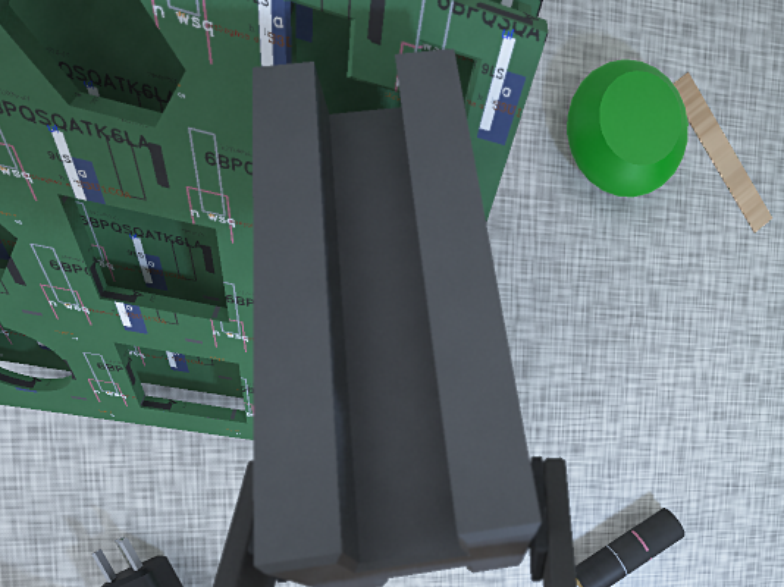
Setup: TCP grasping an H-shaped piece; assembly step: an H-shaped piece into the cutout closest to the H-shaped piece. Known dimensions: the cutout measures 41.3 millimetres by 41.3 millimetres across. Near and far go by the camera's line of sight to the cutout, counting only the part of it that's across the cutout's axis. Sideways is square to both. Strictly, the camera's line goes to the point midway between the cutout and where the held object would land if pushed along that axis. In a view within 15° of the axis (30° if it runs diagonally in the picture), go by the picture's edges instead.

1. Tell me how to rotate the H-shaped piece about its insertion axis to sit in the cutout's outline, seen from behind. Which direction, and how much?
Clockwise, 16 degrees

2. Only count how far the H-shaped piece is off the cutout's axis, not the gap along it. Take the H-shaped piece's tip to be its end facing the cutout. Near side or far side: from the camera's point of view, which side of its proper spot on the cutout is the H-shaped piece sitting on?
Near side

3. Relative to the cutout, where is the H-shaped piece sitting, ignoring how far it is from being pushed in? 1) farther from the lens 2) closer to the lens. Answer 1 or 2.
2

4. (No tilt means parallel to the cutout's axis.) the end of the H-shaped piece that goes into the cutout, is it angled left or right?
left

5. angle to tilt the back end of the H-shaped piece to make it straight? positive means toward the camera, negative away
+9°
